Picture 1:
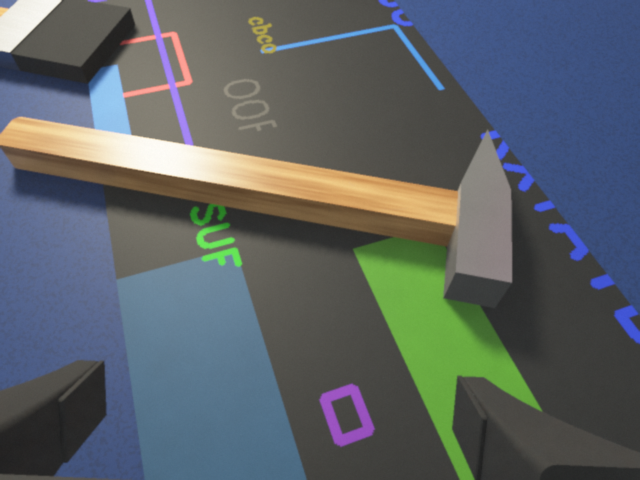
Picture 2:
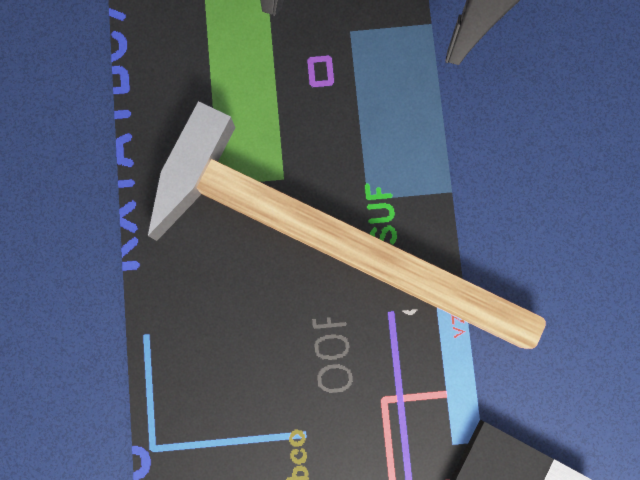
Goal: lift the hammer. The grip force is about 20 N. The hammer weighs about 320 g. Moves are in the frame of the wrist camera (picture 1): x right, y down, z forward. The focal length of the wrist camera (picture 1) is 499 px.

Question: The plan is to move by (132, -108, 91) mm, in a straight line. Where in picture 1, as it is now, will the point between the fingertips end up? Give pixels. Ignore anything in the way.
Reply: (574, 106)

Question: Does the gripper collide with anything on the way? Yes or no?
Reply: No
